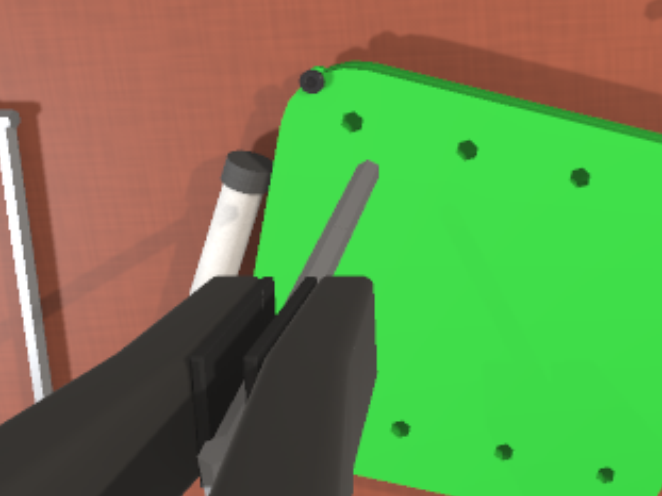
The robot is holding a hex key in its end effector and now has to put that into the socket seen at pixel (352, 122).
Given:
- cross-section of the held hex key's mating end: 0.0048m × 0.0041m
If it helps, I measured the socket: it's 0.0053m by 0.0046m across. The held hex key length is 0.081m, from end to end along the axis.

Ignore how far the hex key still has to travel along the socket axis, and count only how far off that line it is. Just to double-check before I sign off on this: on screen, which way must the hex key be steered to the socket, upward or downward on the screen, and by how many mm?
Upward, 1.8 mm
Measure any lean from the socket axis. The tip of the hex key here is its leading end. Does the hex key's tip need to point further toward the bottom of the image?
Yes
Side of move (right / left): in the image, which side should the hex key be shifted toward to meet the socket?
Left
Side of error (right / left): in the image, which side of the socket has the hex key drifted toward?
Right
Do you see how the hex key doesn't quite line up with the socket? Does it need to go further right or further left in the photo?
It needs to go further left.
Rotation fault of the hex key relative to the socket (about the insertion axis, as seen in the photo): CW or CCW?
CCW
